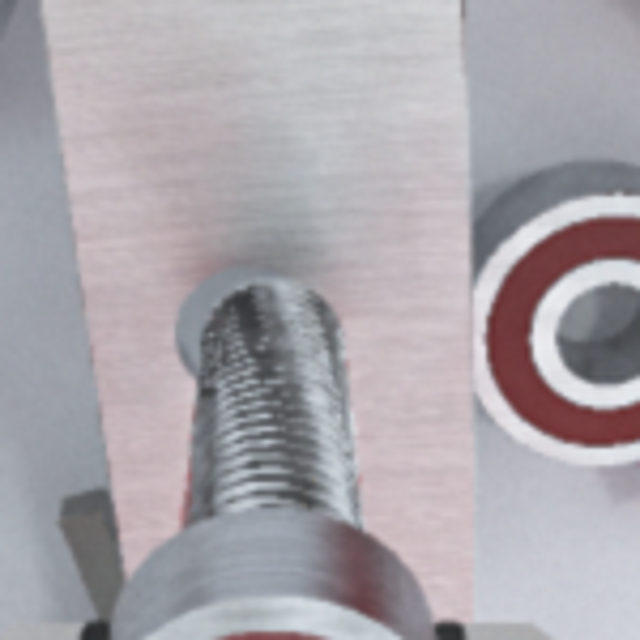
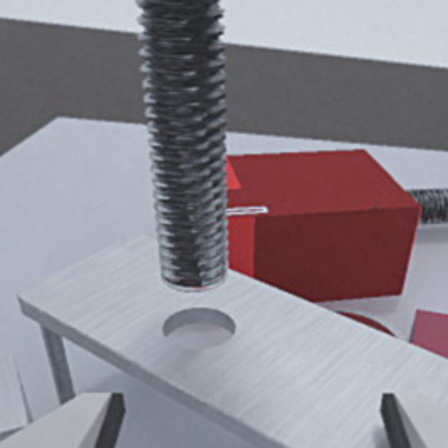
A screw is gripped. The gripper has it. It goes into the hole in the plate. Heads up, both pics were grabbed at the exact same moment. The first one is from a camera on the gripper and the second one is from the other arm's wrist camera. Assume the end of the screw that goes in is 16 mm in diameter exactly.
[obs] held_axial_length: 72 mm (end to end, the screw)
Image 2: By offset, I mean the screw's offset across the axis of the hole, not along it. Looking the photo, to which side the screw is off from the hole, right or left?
Left
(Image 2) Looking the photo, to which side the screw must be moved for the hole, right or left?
Right
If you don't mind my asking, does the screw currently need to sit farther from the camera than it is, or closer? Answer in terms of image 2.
closer
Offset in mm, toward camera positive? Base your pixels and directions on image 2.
-4.8 mm
